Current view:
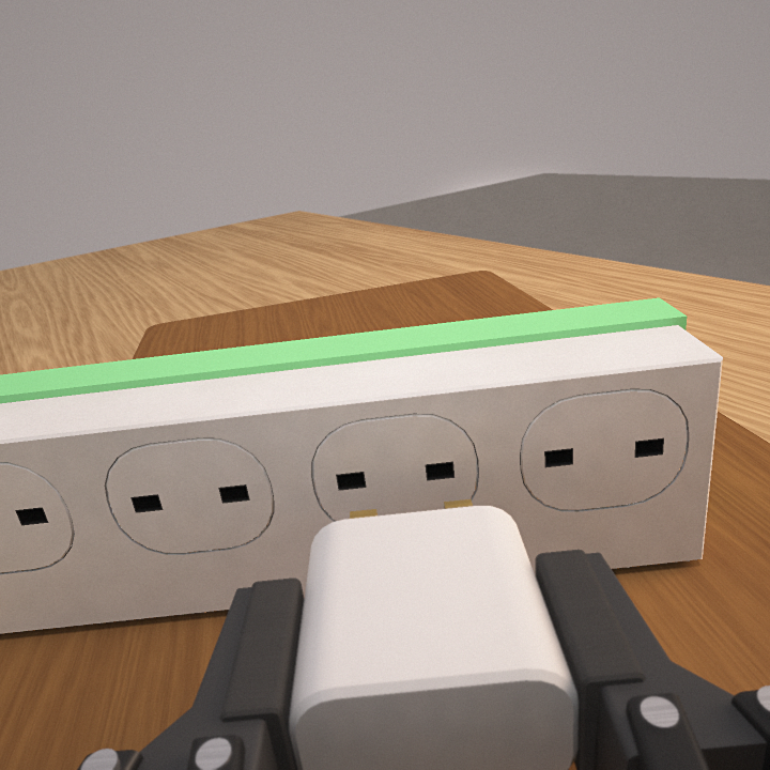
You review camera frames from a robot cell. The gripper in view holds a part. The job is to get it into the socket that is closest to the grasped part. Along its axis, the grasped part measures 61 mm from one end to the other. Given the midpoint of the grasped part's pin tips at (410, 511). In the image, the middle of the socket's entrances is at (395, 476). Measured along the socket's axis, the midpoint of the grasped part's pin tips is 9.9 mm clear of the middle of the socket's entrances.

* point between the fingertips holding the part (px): (421, 611)
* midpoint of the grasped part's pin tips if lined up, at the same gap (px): (397, 498)
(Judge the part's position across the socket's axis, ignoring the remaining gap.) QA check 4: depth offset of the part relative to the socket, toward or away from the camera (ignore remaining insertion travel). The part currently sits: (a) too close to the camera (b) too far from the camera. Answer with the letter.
b
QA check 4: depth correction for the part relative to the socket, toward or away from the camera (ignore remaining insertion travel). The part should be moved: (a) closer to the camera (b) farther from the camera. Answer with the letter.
a
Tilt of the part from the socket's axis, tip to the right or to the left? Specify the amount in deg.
0 degrees
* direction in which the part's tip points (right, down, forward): [-0.03, -0.39, 0.92]
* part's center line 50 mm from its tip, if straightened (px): (428, 689)
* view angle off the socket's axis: 32 degrees
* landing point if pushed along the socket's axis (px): (408, 488)
